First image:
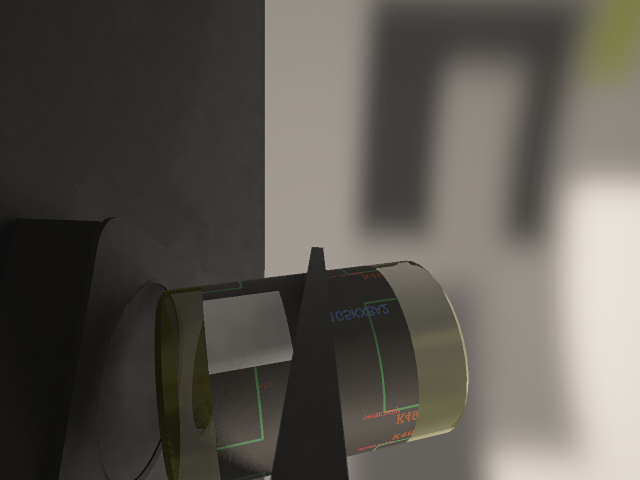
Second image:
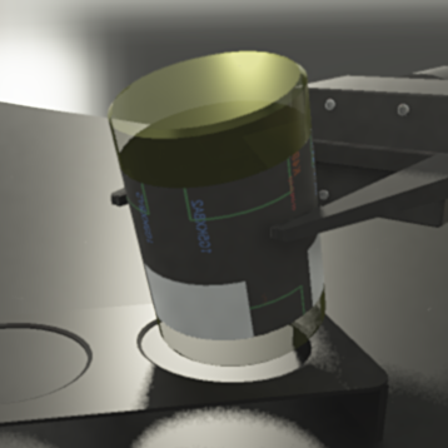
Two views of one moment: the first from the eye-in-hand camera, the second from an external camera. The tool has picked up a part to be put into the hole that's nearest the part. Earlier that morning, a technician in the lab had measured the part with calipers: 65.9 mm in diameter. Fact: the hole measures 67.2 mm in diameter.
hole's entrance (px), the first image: (150, 377)
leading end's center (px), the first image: (169, 387)
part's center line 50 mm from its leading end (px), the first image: (311, 362)
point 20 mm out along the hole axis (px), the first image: (206, 379)
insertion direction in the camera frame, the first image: [-1.00, -0.04, 0.01]
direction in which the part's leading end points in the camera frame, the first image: [-0.96, 0.10, -0.25]
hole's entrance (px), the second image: (225, 340)
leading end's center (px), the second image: (240, 315)
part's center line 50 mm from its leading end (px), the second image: (222, 206)
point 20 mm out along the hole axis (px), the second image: (226, 293)
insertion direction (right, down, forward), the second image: [0.04, 0.93, 0.37]
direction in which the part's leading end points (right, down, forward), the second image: [0.23, 0.80, 0.56]
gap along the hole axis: 9.3 mm
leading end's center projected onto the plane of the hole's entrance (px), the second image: (239, 336)
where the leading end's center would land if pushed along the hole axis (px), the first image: (141, 386)

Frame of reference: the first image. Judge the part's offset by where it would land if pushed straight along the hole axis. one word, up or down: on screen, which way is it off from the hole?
down

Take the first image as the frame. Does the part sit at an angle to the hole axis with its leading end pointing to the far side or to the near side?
near side

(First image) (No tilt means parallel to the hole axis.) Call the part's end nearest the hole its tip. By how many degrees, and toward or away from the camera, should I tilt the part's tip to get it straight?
12 degrees, away from the camera.

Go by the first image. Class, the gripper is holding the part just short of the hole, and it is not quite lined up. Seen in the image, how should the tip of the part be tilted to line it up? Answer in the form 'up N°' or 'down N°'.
up 12°

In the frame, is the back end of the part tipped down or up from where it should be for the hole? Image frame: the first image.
up

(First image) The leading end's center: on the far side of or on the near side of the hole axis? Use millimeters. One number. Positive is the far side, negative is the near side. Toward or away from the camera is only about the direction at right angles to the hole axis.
-6.4

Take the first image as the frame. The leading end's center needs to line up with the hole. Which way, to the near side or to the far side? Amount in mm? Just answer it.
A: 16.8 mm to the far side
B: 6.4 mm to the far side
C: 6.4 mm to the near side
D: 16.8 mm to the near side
B

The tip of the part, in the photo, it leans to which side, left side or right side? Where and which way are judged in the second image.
right

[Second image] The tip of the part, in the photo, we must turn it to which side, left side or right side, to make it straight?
left

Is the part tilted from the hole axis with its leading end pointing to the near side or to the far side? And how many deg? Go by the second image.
far side, 15 degrees

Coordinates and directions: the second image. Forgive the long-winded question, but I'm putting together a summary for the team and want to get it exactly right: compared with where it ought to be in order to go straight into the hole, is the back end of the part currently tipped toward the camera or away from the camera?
Toward
